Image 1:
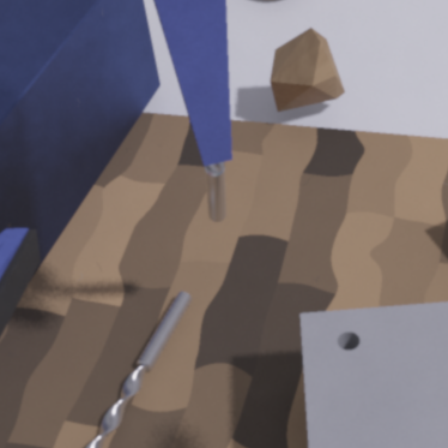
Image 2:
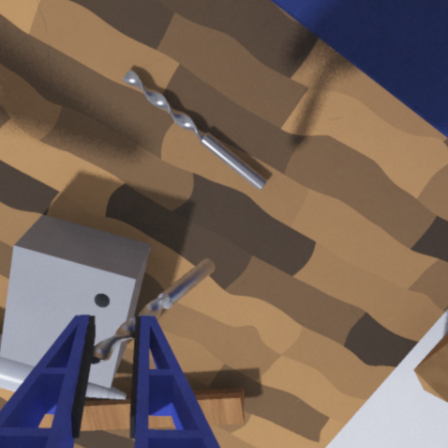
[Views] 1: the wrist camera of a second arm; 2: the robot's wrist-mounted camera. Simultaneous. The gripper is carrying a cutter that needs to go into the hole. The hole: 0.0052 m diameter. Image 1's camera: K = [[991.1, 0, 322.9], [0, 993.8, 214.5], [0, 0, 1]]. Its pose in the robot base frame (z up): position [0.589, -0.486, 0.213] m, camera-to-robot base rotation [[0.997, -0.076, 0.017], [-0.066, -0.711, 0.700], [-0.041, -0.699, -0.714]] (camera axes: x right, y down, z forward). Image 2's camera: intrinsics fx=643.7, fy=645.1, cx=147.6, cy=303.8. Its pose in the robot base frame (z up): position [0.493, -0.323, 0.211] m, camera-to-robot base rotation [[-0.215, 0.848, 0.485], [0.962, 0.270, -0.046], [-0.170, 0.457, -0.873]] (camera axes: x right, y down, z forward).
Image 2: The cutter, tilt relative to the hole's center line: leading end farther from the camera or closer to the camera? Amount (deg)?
closer, 8 degrees

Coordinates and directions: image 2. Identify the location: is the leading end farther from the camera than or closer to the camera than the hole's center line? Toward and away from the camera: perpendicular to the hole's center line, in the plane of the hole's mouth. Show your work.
Image 2: leading end at [208, 265], hole at [102, 300]
Image 1: leading end at [217, 214], hole at [348, 340]
Let g be the gap along the axis, d the offset away from image 2's camera, and s the offset to the right in image 2
s ≈ 26.3 mm
In image 2 it looks -22.6 mm out along the axis: 0.51 g + 0.85 d - 0.11 s = -22.6
In image 1 it looks 31.0 mm out along the axis: 0.6 g - 0.04 d + 0.8 s = 31.0
Solving: g = 14.5 mm, d = -31.9 mm
=> closer

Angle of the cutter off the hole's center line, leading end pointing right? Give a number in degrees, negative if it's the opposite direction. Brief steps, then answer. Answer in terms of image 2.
Leading end at [208, 265]
50 mm back along its center line: [109, 346]
If it were straight, that would be at [188, 359]
The difference has a component of 77.2 px left
At about 4.56 px/mm, that's 77.2 / 4.56 = 16.9 mm
Its rear end leans asin(16.9 / 50) = 20° that way, so its leading end points right
=> 20

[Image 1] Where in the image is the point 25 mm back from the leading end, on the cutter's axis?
[214, 167]

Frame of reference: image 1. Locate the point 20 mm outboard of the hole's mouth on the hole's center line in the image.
[346, 284]

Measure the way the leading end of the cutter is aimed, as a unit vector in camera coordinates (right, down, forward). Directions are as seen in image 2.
[0.52, -0.41, 0.75]

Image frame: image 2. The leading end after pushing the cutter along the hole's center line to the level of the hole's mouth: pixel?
[212, 245]

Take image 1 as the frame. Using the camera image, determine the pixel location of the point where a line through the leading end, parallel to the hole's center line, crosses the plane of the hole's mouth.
[224, 255]
